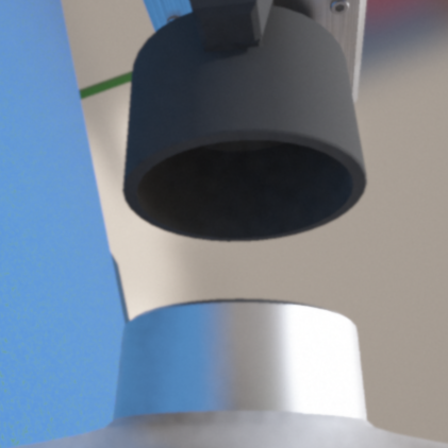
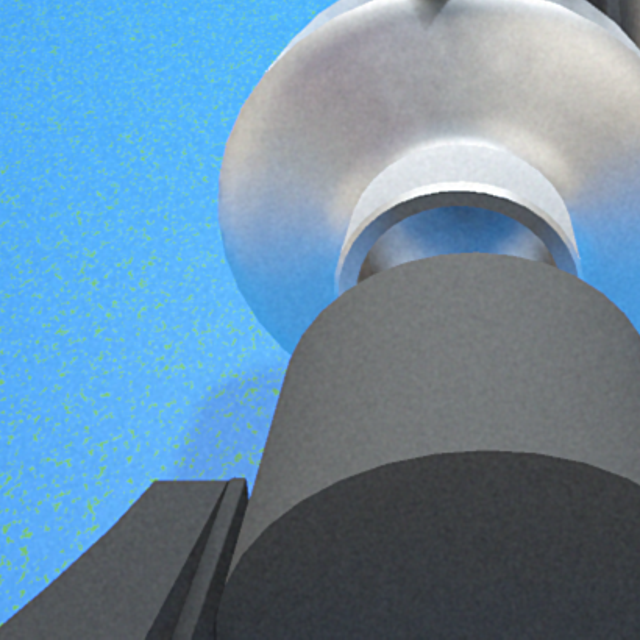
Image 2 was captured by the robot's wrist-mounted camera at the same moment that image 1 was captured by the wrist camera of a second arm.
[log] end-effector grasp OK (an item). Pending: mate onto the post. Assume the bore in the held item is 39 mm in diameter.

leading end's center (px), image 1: [245, 197]
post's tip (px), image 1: [239, 330]
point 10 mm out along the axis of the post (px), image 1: [239, 272]
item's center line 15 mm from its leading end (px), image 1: [241, 129]
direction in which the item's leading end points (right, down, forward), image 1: [0.04, 0.88, -0.47]
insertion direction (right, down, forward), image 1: [0.00, 0.87, -0.49]
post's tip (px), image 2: [459, 297]
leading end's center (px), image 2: [470, 408]
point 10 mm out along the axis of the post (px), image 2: [458, 342]
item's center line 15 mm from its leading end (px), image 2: [473, 525]
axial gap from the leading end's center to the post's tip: 23.5 mm
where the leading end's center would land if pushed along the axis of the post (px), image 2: [471, 290]
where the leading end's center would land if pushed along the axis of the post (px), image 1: [246, 327]
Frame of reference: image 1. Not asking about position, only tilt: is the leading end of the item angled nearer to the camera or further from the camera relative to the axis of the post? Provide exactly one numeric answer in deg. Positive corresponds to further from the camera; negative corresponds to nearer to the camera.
1.3
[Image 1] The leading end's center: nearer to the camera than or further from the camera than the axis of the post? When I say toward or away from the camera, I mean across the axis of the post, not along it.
nearer
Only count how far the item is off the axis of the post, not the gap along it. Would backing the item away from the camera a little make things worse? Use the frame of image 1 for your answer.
No
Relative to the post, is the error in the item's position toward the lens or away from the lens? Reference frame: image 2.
Toward the lens
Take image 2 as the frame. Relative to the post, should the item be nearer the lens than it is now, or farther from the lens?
Farther
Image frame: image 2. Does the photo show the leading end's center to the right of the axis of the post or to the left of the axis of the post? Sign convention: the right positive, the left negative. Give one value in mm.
1.7
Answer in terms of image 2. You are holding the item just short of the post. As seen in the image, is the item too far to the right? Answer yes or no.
Yes
